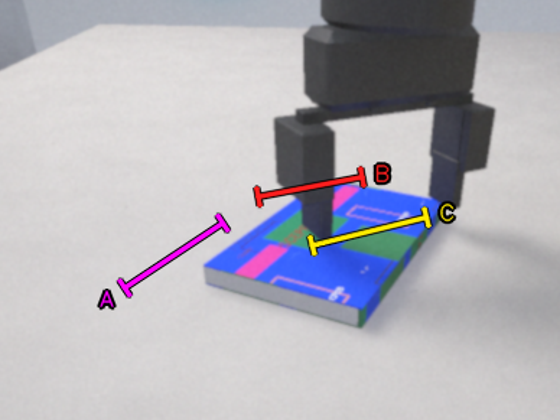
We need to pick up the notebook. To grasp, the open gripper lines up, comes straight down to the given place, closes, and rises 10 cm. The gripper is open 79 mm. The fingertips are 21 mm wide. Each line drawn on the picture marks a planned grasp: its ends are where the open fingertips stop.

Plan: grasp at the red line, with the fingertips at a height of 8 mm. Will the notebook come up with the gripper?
No
